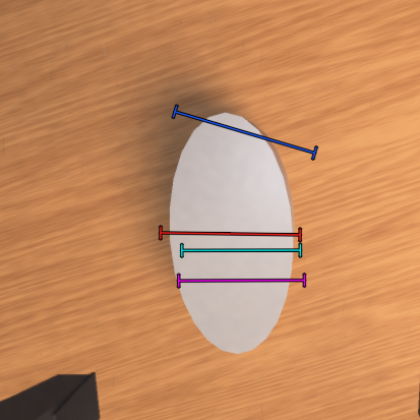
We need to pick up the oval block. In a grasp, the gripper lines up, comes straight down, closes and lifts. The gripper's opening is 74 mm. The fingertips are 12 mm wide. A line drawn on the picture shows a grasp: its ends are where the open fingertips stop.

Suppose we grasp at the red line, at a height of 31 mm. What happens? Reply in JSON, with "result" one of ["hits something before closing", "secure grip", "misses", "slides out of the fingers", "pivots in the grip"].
{"result": "secure grip"}
